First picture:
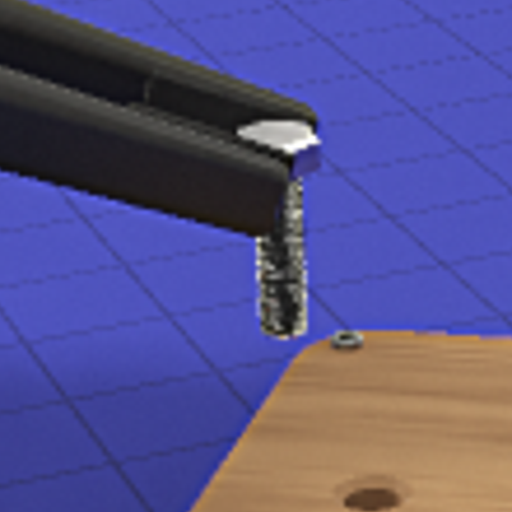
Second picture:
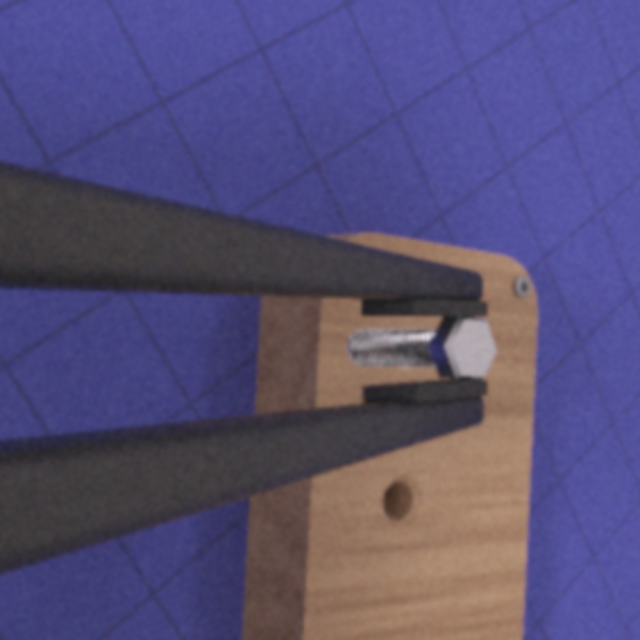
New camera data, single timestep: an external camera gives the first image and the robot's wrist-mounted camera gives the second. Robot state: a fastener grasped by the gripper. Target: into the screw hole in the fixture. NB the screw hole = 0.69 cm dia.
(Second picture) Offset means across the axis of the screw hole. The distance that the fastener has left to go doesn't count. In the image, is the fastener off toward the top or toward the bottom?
Top
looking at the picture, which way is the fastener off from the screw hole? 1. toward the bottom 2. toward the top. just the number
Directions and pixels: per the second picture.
2
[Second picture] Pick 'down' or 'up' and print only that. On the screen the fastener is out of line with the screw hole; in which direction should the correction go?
down
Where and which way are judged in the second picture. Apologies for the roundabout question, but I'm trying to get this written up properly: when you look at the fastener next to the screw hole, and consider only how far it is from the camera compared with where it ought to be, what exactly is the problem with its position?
It's too close to the camera
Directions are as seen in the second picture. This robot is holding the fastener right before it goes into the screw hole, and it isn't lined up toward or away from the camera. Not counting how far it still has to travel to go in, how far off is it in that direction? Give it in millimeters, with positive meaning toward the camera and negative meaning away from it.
+18.3 mm
